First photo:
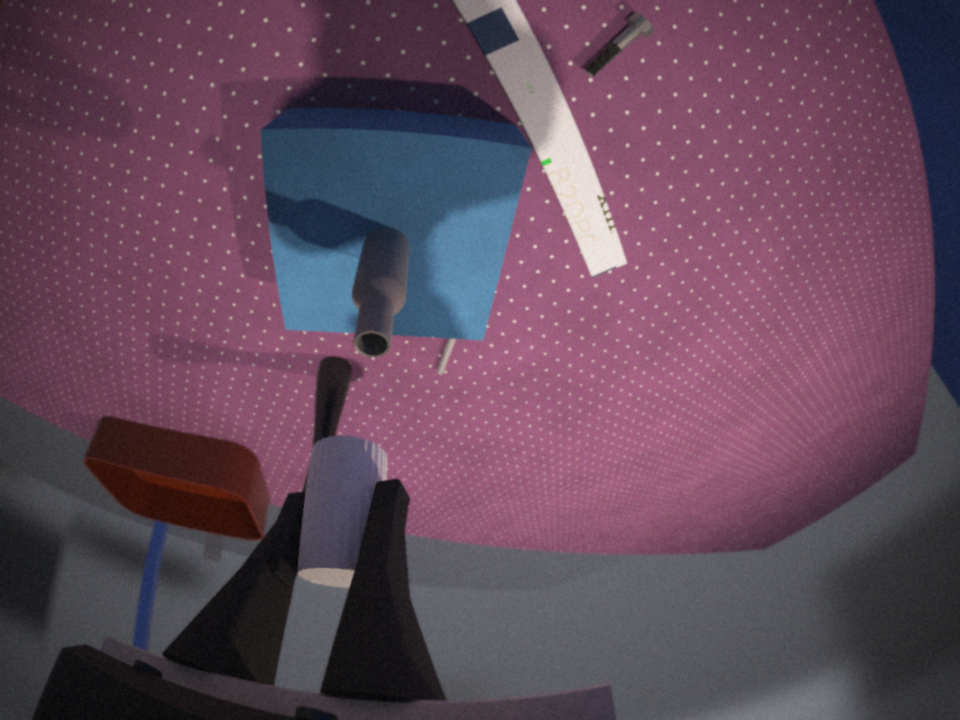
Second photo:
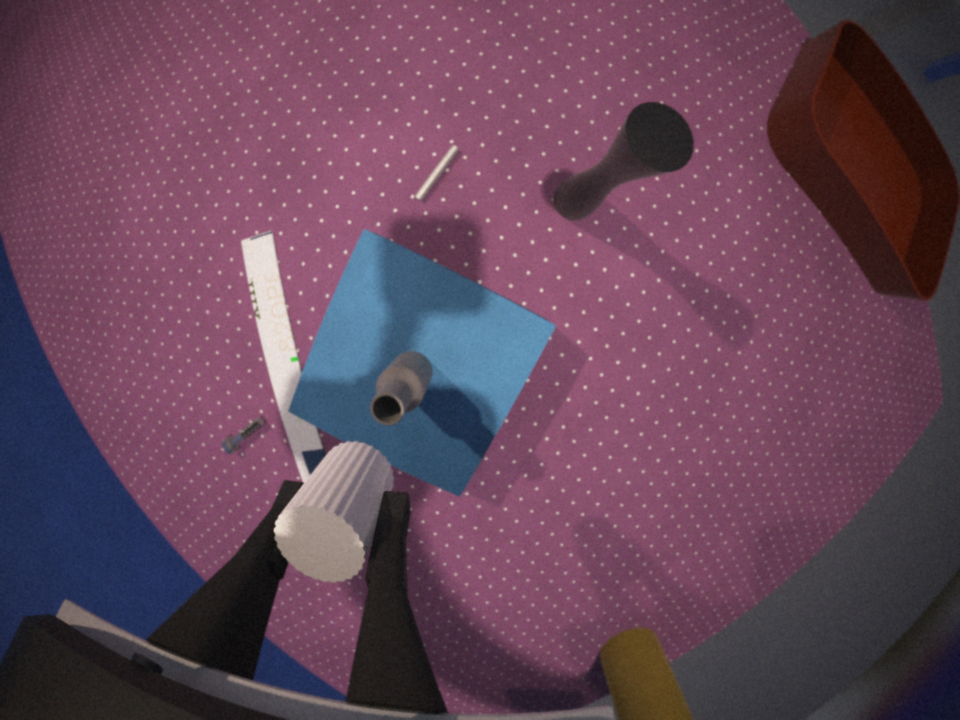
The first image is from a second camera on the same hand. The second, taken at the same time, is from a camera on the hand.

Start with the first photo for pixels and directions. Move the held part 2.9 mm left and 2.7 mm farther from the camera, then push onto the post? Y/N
No. That move goes the wrong way. Shift the held part 2.9 mm right and 2.7 mm farther from the camera. Then push it straight on.
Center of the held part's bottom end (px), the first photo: [349, 455]
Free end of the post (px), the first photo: [372, 344]
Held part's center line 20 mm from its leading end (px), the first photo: [343, 533]
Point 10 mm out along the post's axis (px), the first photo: [369, 368]
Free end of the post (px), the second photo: [386, 409]
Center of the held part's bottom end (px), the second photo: [358, 475]
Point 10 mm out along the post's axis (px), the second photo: [380, 419]
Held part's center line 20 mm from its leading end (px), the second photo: [334, 517]
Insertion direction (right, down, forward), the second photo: [0.00, -0.20, 0.98]
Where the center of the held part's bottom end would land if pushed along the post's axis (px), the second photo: [389, 420]
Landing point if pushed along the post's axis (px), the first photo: [363, 337]
